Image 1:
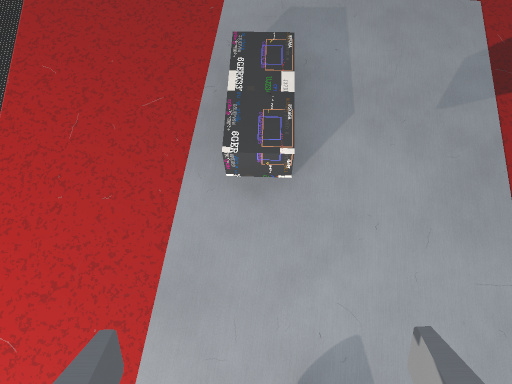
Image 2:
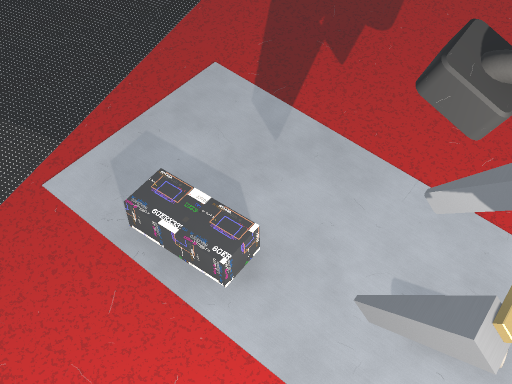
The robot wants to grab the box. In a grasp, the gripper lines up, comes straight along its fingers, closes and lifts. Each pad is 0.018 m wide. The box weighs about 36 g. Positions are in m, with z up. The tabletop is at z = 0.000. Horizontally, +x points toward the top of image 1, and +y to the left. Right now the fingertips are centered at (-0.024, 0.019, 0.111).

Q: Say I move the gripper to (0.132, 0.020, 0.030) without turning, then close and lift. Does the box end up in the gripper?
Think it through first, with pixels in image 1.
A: Open fingertips: (194, 104) and (329, 102)
Their height above the table: 0.030 m
Way in: clear.
The fingers overlap it by 0.014 m from their tips.
Width at the pads: 0.044 m
Once gripped, the pads press on it head-on.
Weight: about 36 g
Center of mass: (261, 102)
The pads can hold that.
Answer: Yes.

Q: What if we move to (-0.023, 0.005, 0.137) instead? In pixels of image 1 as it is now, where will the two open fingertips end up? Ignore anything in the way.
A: (142, 335) and (501, 331)

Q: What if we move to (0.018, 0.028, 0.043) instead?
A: (159, 268) and (335, 266)

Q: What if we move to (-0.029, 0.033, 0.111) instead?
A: (73, 363) and (367, 360)

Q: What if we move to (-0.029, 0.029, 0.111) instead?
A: (87, 363) and (381, 360)

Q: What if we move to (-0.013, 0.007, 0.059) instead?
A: (190, 329) and (396, 327)

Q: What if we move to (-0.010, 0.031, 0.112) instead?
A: (88, 302) and (366, 298)

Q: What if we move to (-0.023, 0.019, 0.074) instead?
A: (151, 350) and (378, 348)
